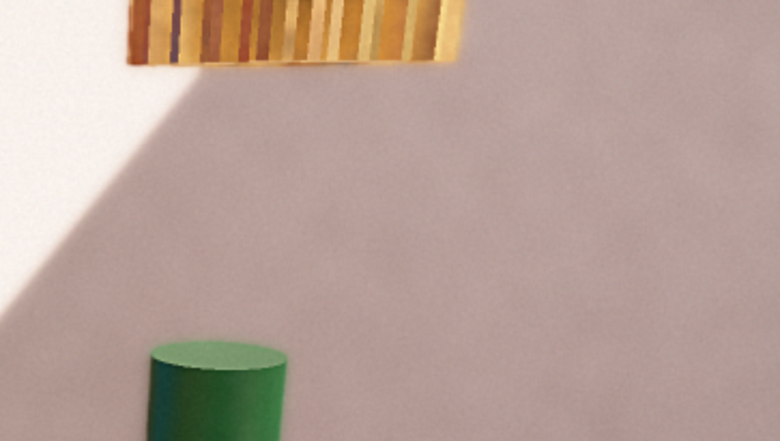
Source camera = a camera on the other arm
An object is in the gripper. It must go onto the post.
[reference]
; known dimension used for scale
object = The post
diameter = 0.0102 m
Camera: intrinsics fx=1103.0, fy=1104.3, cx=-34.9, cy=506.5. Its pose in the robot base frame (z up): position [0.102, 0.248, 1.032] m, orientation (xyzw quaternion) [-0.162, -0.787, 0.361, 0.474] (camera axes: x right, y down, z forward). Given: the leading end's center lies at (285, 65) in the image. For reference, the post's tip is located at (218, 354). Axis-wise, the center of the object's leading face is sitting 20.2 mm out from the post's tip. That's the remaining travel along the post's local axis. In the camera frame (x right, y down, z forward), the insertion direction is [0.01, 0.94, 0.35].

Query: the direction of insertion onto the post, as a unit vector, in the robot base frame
[-0.39, 0.50, -0.77]
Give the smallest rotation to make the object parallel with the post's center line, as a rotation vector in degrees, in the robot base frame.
[0, 0, 0]
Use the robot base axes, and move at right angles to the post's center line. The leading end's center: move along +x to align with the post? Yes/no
Yes
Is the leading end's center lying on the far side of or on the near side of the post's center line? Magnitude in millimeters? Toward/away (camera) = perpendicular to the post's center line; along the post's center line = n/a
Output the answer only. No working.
Far side, 12 mm
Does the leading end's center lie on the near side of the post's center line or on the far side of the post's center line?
Far side
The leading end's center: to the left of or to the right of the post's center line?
Right
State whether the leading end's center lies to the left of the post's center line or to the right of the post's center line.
Right
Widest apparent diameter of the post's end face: 139 px
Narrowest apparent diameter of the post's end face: 29 px
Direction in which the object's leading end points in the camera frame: [0.01, 0.94, 0.35]
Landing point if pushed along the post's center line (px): (262, 325)
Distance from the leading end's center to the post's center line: 12 mm
